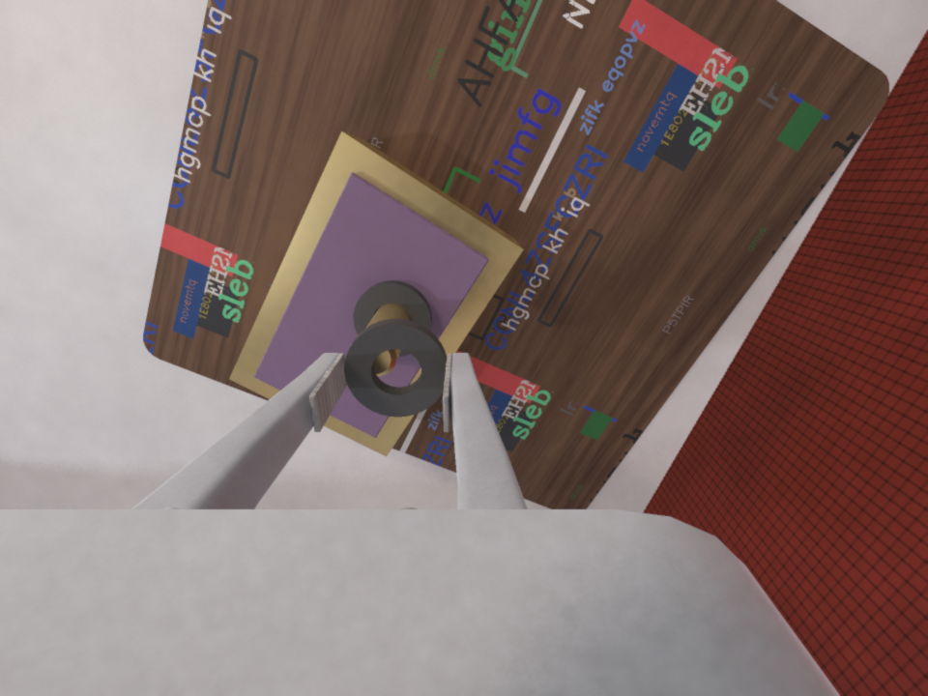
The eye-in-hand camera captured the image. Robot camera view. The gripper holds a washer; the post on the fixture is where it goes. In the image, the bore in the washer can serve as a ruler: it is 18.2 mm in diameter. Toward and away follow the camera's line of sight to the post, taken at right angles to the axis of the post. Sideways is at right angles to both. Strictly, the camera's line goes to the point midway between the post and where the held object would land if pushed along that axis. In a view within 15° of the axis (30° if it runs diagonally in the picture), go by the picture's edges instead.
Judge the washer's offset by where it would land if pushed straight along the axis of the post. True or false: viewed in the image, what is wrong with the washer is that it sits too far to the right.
True
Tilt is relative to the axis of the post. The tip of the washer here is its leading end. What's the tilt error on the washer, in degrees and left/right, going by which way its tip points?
3° left
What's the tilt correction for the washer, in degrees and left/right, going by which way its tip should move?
3° right
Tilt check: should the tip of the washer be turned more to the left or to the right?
right
